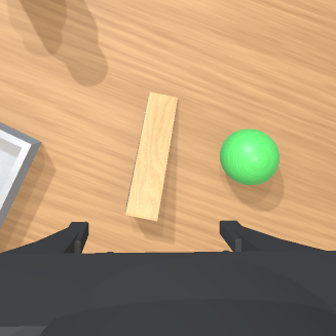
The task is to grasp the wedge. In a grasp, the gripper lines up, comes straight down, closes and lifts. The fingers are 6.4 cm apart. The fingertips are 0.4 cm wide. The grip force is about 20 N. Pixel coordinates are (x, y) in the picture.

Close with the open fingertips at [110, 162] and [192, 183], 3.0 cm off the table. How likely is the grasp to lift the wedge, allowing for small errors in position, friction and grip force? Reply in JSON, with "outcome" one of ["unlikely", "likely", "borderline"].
{"outcome": "unlikely"}
